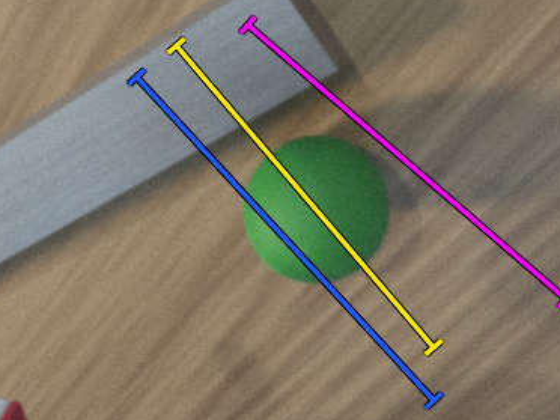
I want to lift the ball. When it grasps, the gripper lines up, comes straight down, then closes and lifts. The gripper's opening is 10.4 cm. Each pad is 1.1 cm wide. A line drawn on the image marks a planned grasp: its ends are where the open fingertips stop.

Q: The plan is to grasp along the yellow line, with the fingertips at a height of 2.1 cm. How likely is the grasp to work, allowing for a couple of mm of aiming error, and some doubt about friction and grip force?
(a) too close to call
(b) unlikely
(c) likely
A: c
